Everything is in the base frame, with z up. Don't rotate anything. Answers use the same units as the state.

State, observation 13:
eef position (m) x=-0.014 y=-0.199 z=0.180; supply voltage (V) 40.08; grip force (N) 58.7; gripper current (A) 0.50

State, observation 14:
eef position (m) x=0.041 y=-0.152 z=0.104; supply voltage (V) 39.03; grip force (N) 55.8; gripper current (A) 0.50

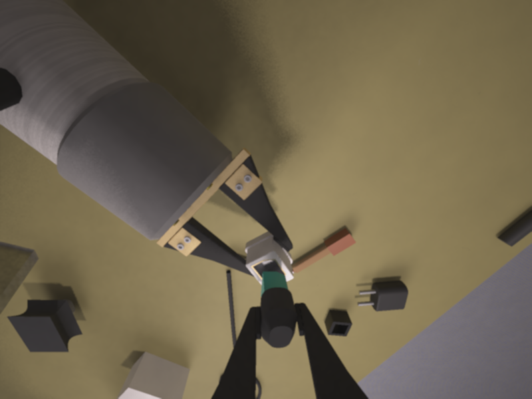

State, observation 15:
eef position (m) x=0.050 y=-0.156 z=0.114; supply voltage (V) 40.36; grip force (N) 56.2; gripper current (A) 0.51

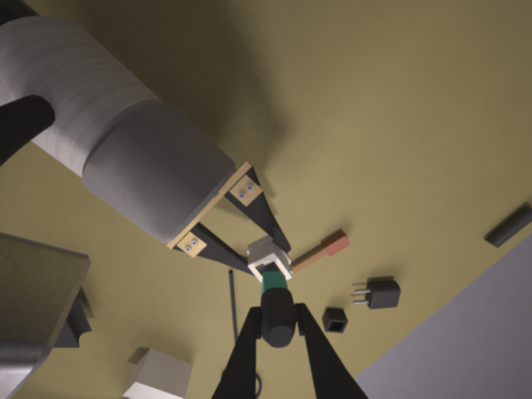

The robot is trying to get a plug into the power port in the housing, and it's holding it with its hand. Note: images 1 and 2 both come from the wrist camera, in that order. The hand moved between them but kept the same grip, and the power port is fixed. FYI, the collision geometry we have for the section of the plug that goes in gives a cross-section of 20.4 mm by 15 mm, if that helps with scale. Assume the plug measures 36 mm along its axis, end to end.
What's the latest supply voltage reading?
40.36 V

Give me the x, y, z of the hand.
x=0.050 y=-0.156 z=0.114

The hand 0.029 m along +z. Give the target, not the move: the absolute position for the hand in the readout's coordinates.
x=0.050 y=-0.156 z=0.143

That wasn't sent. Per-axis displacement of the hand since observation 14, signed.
x=0.009 y=-0.004 z=0.010
